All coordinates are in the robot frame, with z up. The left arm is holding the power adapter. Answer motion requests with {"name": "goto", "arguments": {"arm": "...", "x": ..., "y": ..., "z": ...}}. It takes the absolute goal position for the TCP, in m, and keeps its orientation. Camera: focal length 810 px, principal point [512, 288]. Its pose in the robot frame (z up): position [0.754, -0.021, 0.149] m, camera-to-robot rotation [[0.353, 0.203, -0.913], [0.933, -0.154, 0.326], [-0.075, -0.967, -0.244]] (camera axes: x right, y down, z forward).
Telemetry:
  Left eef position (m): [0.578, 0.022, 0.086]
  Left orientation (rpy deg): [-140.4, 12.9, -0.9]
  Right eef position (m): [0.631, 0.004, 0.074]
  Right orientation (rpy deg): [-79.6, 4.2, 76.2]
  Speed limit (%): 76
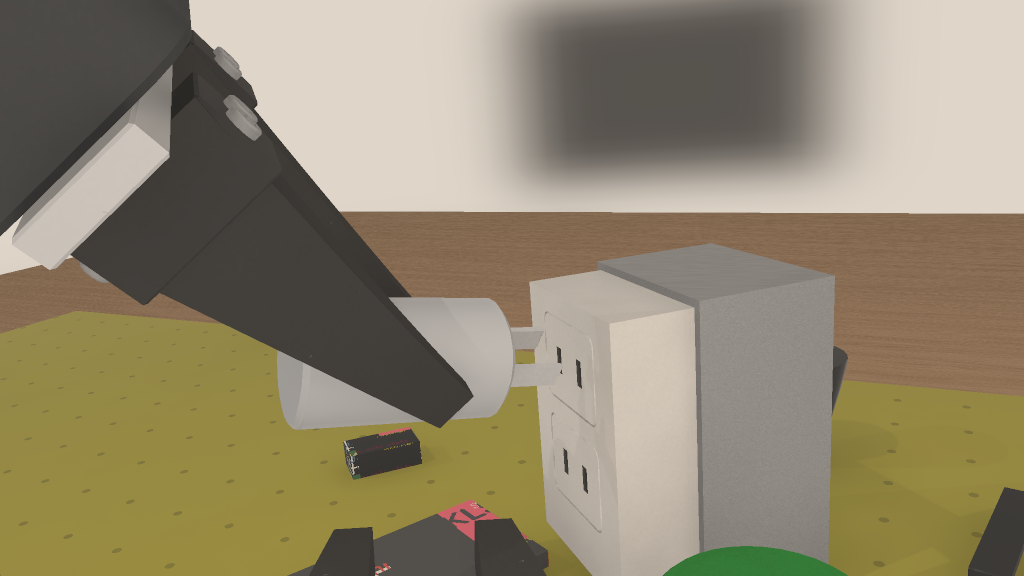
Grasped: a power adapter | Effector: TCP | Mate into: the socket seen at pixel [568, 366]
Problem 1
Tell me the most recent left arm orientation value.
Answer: [-140.4, 12.9, -0.9]

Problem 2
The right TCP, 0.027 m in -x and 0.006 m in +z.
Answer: {"name": "goto", "arguments": {"arm": "right", "x": 0.604, "y": 0.004, "z": 0.080}}

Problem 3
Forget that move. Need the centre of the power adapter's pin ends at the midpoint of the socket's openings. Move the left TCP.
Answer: {"name": "goto", "arguments": {"arm": "left", "x": 0.564, "y": 0.033, "z": 0.077}}
